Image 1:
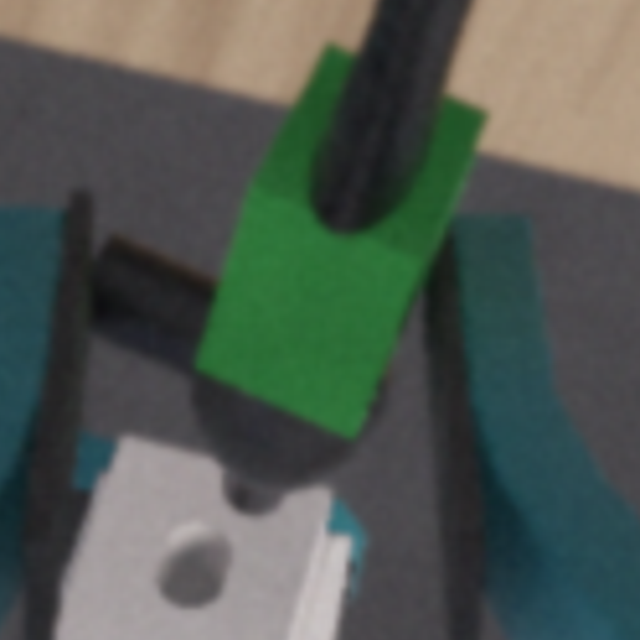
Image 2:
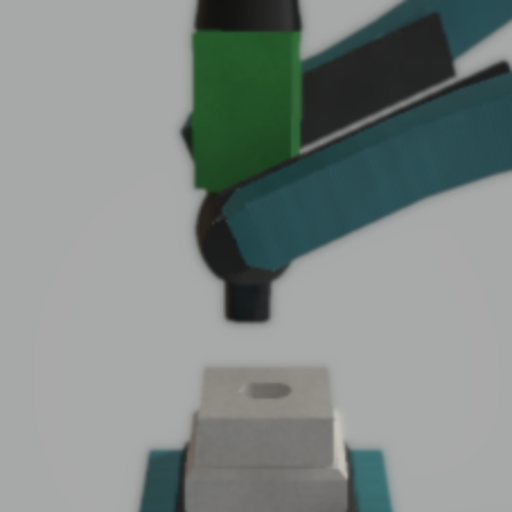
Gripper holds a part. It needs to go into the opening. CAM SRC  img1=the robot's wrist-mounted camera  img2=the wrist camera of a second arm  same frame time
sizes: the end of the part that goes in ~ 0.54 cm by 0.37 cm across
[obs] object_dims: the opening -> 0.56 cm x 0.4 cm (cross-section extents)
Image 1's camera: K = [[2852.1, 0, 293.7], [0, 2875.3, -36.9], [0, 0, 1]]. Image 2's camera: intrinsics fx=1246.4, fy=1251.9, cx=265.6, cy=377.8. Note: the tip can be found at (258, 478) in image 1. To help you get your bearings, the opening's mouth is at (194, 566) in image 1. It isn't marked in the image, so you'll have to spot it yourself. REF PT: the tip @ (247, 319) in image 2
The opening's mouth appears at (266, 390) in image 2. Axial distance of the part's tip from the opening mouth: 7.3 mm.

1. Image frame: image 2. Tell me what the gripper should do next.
Swing the part's rear end 6.4° towards the camera, pivoting on its tip. Roll it 7.5° counterclockwise, as seen from its rear end. Shift the part 2.0 mm right and 2.7 mm towards the camera. Then push it straight in.

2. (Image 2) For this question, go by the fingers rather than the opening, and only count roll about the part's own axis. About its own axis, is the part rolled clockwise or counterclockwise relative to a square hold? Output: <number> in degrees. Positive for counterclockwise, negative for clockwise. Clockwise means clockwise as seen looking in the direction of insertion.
-21.5
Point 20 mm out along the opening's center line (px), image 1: (217, 361)
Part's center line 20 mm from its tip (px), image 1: (330, 272)
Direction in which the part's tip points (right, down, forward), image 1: [-0.19, 0.65, 0.74]
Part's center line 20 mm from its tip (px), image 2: (247, 133)
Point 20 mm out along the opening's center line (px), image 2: (266, 215)
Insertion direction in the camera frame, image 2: [0.00, 0.90, 0.44]
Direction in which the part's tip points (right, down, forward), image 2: [-0.01, 0.94, 0.34]
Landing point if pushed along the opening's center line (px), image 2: (248, 379)
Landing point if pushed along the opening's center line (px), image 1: (248, 548)

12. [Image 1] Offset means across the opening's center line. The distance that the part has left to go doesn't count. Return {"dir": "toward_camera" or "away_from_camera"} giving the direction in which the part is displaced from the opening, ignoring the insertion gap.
{"dir": "away_from_camera"}

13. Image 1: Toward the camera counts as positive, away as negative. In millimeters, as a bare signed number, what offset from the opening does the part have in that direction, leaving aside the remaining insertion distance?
-1.6
